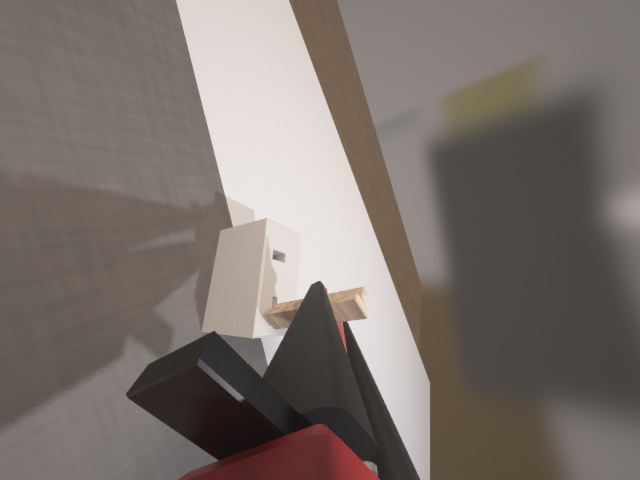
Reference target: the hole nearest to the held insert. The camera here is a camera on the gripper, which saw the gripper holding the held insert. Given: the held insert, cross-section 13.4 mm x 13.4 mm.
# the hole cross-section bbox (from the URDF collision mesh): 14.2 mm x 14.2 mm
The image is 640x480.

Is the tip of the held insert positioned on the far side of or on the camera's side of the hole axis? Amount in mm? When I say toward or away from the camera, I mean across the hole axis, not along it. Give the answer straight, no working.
2 mm to the camera's side

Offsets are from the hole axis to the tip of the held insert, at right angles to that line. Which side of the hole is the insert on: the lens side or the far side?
the lens side

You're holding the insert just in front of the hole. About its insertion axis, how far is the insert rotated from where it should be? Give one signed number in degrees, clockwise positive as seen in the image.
+39°

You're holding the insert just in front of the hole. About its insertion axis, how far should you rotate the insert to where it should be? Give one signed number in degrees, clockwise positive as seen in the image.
-39°

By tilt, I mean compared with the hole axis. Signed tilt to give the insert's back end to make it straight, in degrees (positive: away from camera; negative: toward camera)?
+3°

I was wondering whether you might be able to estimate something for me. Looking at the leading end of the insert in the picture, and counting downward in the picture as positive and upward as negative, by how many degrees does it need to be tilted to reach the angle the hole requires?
-8°

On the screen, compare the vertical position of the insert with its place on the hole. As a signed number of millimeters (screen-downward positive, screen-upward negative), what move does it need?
-4 mm

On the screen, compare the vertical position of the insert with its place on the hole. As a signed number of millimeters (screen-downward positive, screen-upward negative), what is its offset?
+4 mm

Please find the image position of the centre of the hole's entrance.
x=274, y=307

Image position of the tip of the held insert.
x=272, y=314

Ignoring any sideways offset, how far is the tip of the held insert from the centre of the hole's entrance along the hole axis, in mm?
2 mm

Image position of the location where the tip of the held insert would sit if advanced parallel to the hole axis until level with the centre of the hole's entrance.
x=271, y=313
